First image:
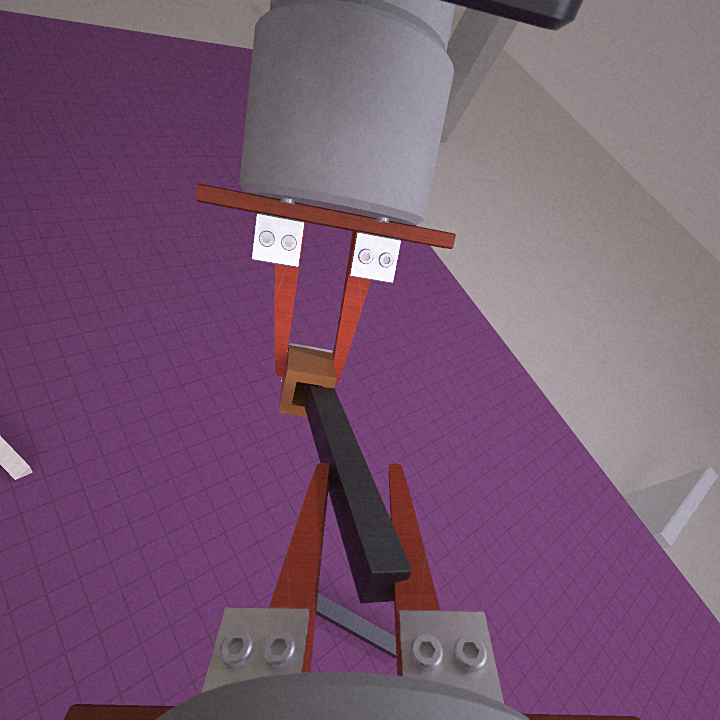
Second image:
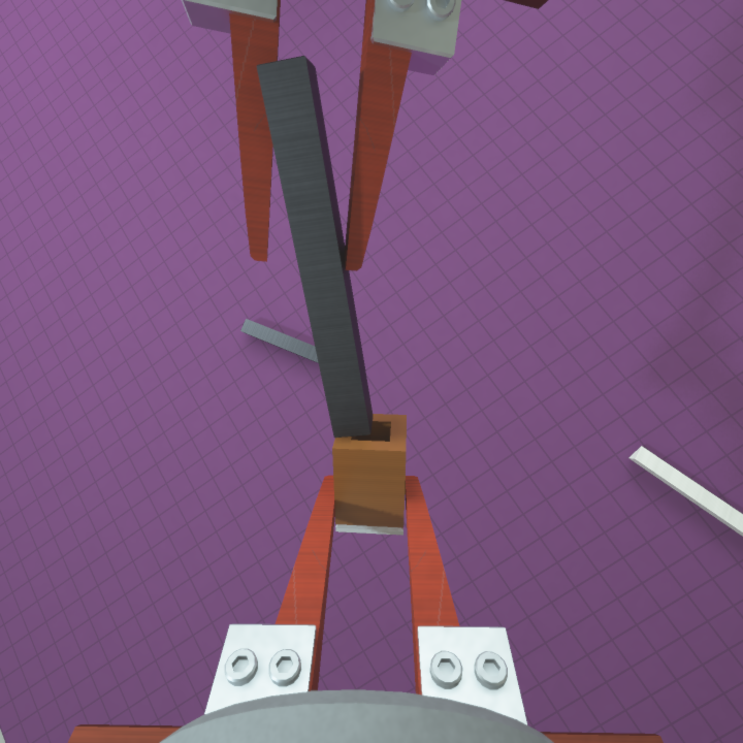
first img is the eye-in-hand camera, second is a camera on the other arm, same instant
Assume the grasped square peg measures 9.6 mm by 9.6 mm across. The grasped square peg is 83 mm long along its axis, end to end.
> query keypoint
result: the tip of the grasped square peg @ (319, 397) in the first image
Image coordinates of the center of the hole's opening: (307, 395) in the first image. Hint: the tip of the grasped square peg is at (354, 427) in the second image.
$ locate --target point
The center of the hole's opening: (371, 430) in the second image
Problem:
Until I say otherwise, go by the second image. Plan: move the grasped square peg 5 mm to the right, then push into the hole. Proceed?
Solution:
No. Tilt the grasped square peg's rear end 8° to the right, pivoting on its tip. Then make that move, and slide it straight in.
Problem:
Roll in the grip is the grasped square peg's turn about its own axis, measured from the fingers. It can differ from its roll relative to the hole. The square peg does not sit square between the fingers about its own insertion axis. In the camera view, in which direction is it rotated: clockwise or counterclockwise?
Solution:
Clockwise
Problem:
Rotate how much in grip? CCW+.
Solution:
+15°
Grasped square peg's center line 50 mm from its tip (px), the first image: (350, 485)
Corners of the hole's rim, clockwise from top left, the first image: (296, 381), (323, 386), (317, 409), (291, 404)
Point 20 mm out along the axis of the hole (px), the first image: (307, 423)
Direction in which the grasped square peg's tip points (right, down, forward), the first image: [-0.26, -0.42, 0.87]
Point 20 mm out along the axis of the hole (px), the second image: (371, 362)
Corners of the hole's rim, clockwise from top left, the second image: (354, 420), (391, 421), (389, 441), (350, 440)
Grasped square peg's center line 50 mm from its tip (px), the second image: (318, 236)
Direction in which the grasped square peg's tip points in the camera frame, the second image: [0.15, 0.91, 0.39]
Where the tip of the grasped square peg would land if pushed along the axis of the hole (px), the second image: (354, 430)
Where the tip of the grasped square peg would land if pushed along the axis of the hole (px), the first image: (319, 396)
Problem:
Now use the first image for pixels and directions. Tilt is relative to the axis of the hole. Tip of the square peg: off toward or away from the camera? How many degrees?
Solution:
Toward, 2°
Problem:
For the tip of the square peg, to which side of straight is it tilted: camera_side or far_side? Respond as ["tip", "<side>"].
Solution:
["tip", "camera_side"]
